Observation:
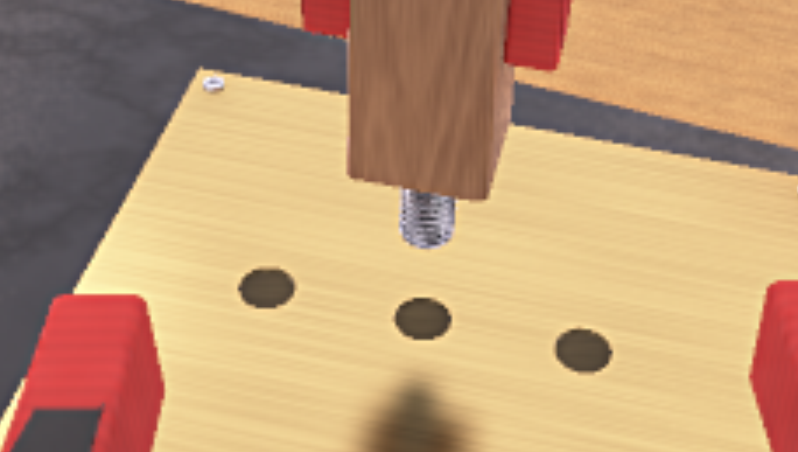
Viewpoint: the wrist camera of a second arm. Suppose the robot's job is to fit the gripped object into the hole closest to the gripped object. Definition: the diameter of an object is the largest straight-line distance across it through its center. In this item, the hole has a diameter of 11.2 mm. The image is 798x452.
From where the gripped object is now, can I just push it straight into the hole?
Yes. It's lined up and straight, so slide it straight in.
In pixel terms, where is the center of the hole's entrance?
(422, 318)
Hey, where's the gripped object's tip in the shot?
(426, 231)
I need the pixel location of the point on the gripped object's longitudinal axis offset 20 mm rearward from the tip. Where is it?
(430, 147)
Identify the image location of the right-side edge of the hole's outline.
(451, 320)
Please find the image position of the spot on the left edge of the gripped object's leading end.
(400, 230)
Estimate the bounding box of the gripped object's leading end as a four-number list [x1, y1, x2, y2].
[400, 213, 452, 250]
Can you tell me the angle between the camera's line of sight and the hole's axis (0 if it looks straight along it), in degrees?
41
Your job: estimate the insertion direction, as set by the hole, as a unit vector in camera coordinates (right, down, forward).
[-0.05, 0.66, 0.75]
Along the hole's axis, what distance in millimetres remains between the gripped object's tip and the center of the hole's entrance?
24.2 mm
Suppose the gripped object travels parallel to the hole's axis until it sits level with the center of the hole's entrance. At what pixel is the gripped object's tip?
(421, 319)
